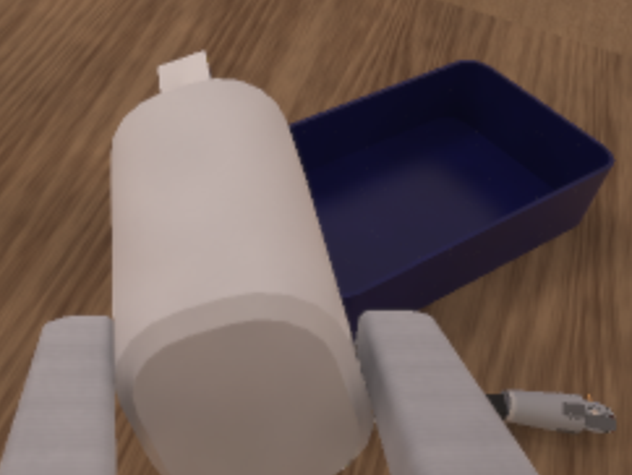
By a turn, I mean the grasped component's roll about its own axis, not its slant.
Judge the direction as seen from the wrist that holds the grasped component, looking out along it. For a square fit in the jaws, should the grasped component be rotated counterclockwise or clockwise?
clockwise

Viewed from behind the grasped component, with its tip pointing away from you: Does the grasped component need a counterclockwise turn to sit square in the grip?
no

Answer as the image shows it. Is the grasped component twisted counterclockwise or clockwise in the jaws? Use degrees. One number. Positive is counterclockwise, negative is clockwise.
20
